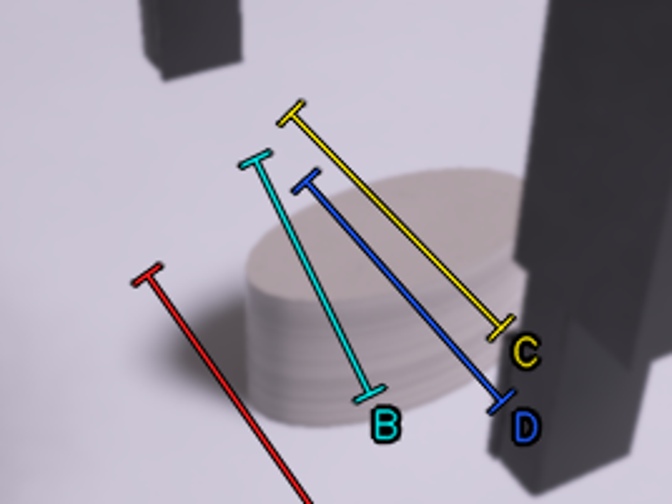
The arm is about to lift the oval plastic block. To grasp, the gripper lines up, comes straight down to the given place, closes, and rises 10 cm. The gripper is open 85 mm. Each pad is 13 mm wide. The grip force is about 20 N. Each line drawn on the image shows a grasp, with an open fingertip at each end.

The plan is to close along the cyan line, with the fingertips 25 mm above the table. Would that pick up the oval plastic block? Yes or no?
Yes
